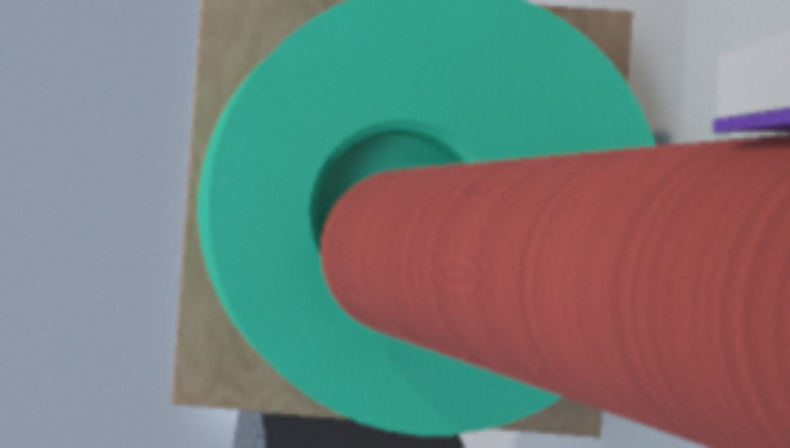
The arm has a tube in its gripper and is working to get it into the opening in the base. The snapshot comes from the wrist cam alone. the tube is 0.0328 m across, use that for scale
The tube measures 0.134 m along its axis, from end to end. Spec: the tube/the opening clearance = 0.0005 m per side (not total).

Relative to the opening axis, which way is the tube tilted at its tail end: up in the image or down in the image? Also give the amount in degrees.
0°
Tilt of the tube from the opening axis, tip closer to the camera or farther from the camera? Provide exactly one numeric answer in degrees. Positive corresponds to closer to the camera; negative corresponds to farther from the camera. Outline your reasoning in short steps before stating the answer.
If it were straight, the tube would be seen about 16° from end-on
It's seen about 20° from end-on
Its tail end leans 20 - 16 = 4° farther from the camera, so its tip points closer to the camera
Answer: 4
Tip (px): (402, 252)
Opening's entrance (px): (402, 212)
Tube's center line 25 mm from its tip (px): (454, 258)
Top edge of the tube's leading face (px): (408, 169)
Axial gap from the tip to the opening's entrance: 3.9 mm
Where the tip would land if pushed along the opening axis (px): (396, 251)
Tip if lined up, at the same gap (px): (408, 212)
